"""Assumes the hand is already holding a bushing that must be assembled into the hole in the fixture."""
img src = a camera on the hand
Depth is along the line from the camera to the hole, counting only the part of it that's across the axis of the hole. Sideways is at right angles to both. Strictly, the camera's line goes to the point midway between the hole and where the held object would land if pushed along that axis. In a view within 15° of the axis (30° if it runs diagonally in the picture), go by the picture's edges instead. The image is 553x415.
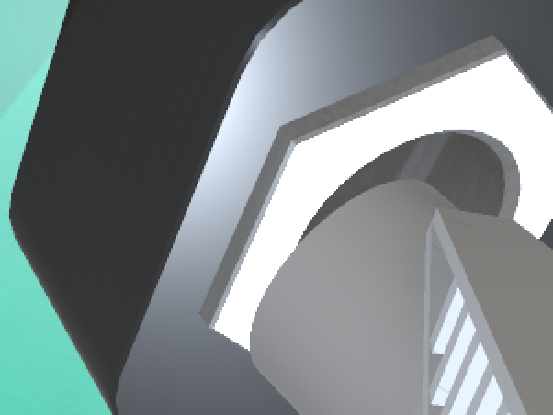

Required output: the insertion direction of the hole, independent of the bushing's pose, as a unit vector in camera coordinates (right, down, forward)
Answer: [-0.44, -0.70, 0.56]
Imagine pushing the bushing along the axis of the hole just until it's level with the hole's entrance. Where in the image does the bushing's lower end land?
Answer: (302, 221)
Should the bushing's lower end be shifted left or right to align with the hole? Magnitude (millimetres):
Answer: Right, 7.4 mm
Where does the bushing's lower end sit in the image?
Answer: (348, 283)
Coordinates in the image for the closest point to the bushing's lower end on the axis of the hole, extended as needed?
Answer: (452, 299)
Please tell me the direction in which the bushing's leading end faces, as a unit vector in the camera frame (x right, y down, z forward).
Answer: [-0.60, -0.66, 0.45]
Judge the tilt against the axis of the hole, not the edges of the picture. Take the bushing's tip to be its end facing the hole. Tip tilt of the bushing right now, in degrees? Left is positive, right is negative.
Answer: +8°
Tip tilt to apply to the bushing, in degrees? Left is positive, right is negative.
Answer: -8°
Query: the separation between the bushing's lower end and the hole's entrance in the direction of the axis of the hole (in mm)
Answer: 9.9 mm
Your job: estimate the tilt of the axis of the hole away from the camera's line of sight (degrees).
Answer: 54°
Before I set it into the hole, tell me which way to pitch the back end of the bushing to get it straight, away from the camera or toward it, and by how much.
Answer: Toward the camera by 9°
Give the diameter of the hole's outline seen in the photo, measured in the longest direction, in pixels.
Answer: 248 px
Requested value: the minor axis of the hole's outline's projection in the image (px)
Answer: 145 px
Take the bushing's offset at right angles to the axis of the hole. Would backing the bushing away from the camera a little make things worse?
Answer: No
